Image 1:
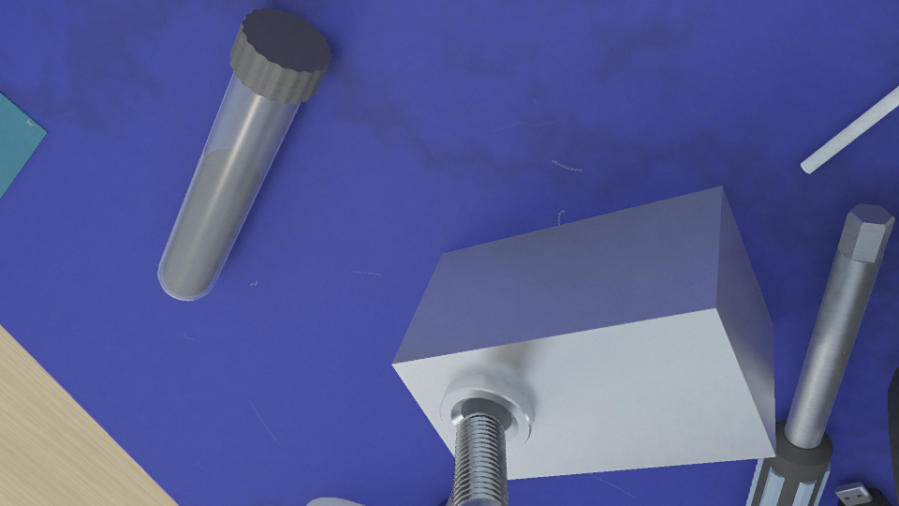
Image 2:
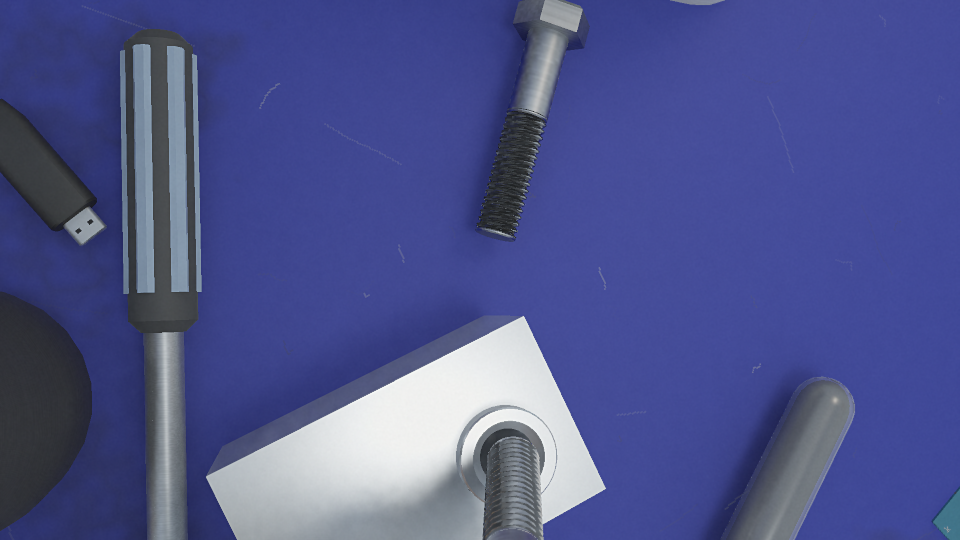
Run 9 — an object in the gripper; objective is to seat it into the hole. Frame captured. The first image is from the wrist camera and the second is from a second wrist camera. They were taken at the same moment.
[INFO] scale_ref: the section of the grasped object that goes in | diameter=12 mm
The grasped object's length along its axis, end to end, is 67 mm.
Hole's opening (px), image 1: x=484, y=421
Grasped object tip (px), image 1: x=480, y=433
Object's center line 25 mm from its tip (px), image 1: x=480, y=494
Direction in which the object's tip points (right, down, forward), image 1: [0.04, -0.31, 0.95]
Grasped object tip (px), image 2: x=513, y=458
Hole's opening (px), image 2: x=509, y=457
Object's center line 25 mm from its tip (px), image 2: x=512, y=523
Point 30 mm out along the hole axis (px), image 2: x=545, y=482
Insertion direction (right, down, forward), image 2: [-0.20, 0.05, 0.98]
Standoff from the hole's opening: 3.3 mm
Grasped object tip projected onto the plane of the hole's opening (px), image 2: x=509, y=456
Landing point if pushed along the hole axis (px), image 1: x=483, y=422

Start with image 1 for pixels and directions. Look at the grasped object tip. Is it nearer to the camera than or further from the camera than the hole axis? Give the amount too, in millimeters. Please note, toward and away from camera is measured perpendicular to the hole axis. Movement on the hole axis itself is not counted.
Further, 0.3 mm

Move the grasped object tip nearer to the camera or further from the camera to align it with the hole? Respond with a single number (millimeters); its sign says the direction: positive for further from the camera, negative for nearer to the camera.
-0.3

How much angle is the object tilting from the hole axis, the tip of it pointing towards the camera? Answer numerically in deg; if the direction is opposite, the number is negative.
-23

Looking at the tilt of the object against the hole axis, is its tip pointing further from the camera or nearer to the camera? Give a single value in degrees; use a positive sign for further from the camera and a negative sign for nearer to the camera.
23

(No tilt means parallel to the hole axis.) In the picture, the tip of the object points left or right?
left

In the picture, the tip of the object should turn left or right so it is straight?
right
